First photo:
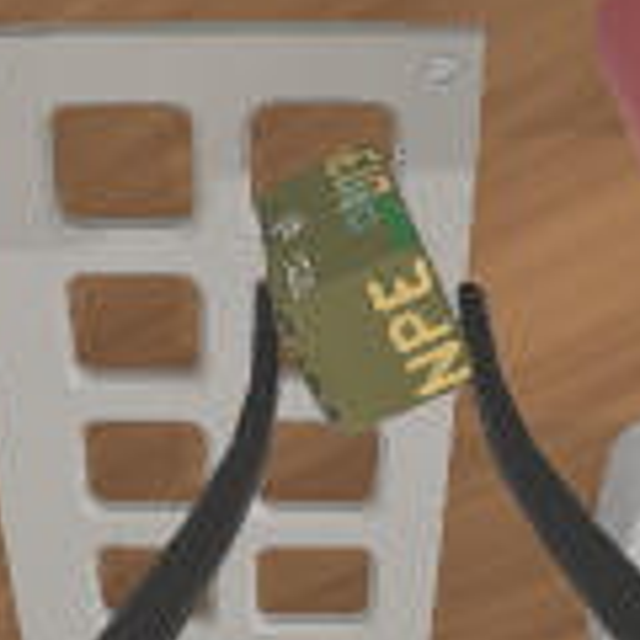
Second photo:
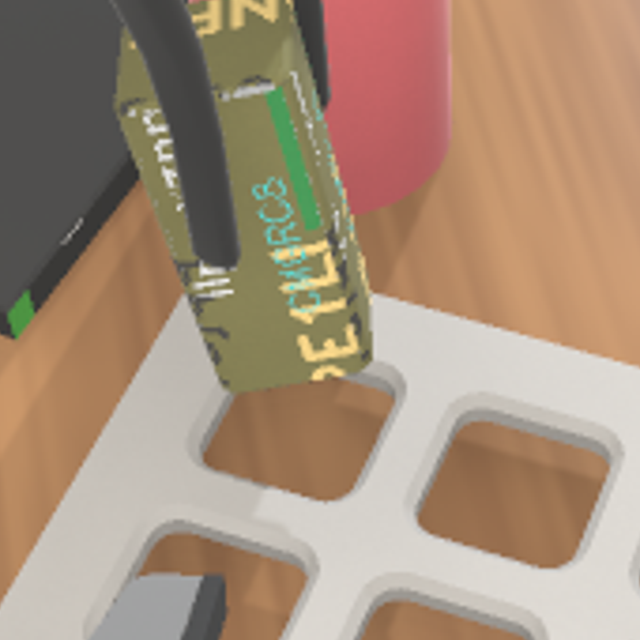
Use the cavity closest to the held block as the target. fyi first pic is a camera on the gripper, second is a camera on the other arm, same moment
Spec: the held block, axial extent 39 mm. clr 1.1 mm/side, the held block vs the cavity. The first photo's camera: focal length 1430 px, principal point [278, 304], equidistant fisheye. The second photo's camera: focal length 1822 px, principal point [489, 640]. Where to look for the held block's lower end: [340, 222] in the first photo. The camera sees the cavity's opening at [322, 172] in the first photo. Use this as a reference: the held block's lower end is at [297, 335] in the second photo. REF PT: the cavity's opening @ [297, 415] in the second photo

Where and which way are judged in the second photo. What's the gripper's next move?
Swing the held block's rear end 8 degrees right and 9 degrees towards the camera, pivoting on its tip. Roll it 25 degrees clockwise, as seen from its rear end. Move the held block 1.2 mm left and 1.6 mm towards the camera. Then push it straight in.

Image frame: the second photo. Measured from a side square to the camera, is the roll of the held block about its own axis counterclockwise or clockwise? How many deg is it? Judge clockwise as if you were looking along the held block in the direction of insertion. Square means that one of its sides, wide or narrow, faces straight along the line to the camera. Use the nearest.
Clockwise, 12 degrees

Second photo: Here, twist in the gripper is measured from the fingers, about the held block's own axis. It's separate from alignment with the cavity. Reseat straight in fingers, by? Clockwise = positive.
+25°

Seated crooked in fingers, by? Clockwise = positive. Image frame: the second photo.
-25°

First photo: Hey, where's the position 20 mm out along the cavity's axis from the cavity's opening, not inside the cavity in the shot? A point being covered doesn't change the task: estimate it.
[326, 251]

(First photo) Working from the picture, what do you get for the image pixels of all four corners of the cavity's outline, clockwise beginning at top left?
[249, 108], [397, 109], [391, 233], [251, 233]

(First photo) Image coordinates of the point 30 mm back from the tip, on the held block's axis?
[368, 314]

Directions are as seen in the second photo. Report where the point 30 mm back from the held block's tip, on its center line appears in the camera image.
[226, 118]

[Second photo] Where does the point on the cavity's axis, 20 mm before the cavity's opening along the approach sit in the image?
[282, 304]

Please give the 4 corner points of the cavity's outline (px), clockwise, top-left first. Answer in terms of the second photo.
[255, 334], [404, 377], [342, 501], [188, 455]

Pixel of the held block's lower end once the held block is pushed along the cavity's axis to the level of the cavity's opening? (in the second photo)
[306, 403]

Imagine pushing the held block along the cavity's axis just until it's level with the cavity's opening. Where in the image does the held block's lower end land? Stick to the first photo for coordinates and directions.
[336, 174]

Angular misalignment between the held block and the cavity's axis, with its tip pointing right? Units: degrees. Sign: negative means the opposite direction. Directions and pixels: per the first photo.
-5
